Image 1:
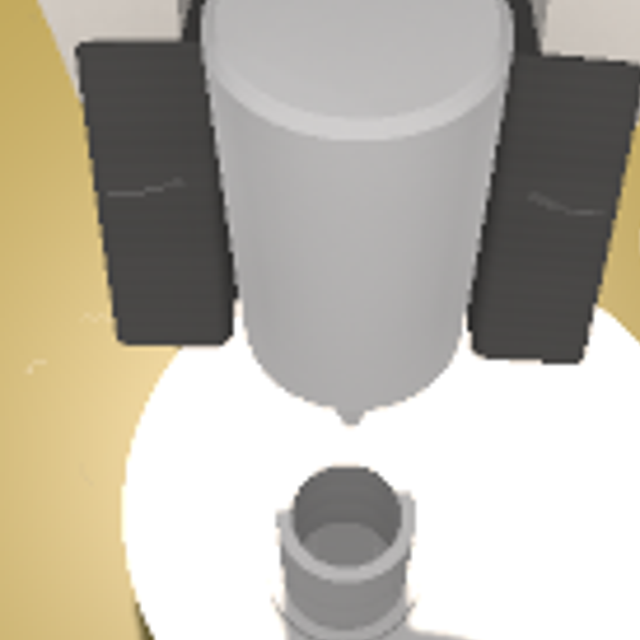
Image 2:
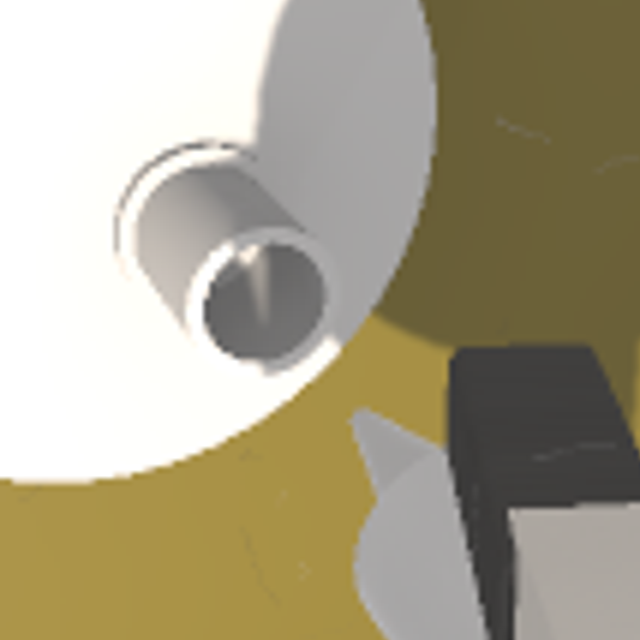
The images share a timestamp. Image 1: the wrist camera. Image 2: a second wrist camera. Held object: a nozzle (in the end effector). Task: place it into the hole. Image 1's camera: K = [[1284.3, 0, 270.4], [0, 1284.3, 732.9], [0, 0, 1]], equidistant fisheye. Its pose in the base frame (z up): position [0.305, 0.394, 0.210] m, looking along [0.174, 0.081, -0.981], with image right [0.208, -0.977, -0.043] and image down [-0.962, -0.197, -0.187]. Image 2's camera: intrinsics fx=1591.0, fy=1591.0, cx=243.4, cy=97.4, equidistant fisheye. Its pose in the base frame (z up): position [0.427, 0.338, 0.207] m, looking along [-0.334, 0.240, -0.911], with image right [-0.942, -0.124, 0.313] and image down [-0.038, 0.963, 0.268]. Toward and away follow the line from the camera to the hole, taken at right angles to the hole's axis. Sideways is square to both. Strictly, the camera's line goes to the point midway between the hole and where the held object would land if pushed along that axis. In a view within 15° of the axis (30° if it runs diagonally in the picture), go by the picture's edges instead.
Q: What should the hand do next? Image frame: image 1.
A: It's lined up and straight, so guide it straight in.
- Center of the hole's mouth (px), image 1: [346, 515]
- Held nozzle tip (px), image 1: [351, 418]
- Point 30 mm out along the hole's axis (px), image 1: [349, 419]
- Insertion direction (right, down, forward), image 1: [0.04, 0.19, 0.98]
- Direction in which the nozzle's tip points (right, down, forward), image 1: [0.05, 0.19, 0.98]
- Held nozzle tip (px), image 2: [362, 419]
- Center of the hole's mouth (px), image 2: [265, 303]
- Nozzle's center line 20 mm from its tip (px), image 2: [448, 520]
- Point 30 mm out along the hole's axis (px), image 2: [365, 420]
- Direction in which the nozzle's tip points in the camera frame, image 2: [-0.31, -0.27, 0.91]
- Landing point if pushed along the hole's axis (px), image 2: [262, 302]
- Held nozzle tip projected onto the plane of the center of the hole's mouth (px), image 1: [347, 513]
